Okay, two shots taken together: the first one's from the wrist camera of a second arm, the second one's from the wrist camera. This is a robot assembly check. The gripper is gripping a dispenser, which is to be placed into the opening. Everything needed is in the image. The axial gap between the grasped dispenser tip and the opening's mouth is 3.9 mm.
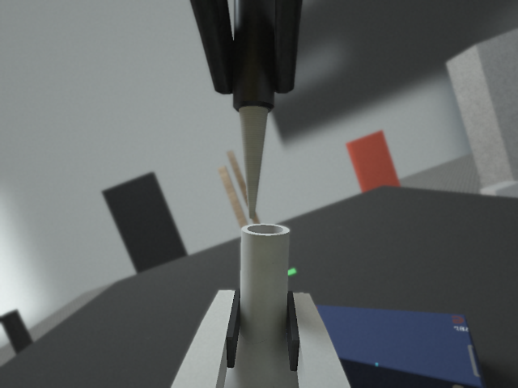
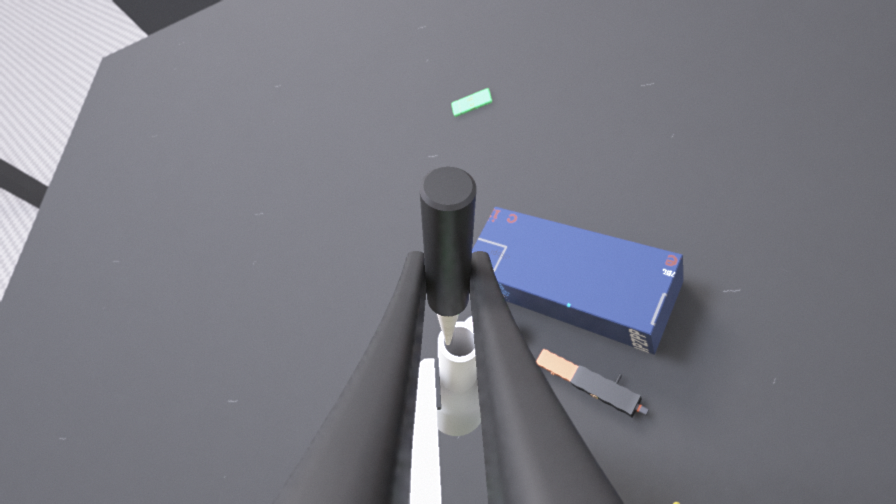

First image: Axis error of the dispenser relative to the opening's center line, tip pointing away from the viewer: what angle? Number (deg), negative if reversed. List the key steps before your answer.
Tip at (251,218)
50 mm back along its center line: (254,61)
If it were straight, that would be at (254,60)
The difference has a component of 0.3 px away from the viewer
At about 1.58 px/mm, that's 0.3 / 1.58 = 0.2 mm
Its rear end leans asin(0.2 / 50) = 0° that way
Answer: 0

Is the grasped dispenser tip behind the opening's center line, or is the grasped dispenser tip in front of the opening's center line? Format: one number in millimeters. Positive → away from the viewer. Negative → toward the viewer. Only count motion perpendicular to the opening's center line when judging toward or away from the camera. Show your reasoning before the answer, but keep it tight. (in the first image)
The first image: tip at (251,218), opening at (265,228)
The second image: tip at (448,342), opening at (459,341)
Let g be the gap along the axis, d the offset away from the first image's camera, and s the offset to the right in the first image
s ≈ -4.7 mm
In the first image it looks 3.3 mm out along the axis: 0.97 g + 0.24 d + 0.01 s = 3.3
In the second image it looks -0.7 mm out along the axis: 0.39 g + 0.91 d + 0.14 s = -0.7
Solving: g = 3.9 mm, d = -1.7 mm
Answer: -1.7

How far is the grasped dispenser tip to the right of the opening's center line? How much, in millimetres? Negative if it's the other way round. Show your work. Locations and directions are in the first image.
Tip at (251,218), opening at (265,228)
Gap along the axis ≈ 3.9 mm
Pushed straight in, it lands at (251,229)
Its miss has a component of 13.8 px to the left
Scale that way ≈ 2.97 px/mm
Offset = 13.8 / 2.97 = 4.6 mm
Answer: -4.6
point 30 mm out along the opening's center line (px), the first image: (267,139)
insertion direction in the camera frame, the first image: [-0.02, 1.00, 0.09]
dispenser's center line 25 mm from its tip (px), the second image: (448,313)
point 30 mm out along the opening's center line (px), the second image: (461,306)
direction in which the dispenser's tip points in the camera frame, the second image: [0.00, 0.54, 0.84]
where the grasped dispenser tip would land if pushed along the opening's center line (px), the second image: (447,346)
